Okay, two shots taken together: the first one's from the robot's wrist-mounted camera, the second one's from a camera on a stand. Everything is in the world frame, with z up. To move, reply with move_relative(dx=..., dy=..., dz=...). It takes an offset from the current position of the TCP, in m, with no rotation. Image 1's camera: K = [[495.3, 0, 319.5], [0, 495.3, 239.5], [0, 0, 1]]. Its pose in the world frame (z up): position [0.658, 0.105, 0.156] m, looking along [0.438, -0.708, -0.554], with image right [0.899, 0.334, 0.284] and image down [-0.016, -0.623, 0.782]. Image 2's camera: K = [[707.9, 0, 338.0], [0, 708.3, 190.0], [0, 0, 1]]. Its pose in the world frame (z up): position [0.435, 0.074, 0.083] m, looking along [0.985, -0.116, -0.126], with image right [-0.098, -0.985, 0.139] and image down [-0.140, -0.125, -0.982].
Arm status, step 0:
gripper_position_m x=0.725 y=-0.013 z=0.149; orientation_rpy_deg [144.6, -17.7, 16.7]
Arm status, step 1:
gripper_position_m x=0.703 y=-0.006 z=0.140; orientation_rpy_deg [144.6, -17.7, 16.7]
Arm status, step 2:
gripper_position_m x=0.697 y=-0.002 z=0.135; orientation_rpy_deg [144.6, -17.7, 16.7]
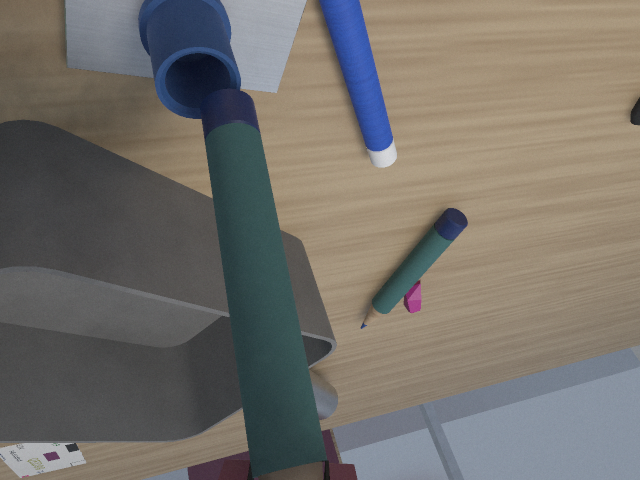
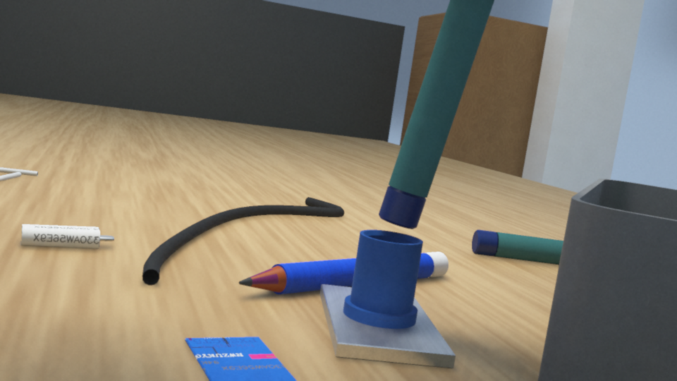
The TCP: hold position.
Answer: move_relative(dx=0.000, dy=0.000, dz=0.000)
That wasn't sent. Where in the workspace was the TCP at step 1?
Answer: x=0.703 y=-0.006 z=0.140
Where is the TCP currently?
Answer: x=0.697 y=-0.002 z=0.135
